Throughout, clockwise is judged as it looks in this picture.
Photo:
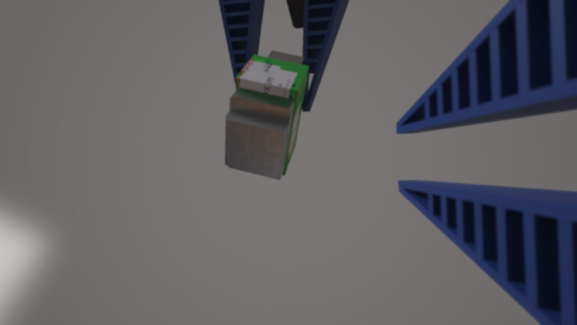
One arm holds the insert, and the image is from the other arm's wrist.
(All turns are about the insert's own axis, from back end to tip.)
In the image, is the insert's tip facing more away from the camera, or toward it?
toward
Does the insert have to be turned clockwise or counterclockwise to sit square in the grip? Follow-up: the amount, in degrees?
counterclockwise, 14.3°
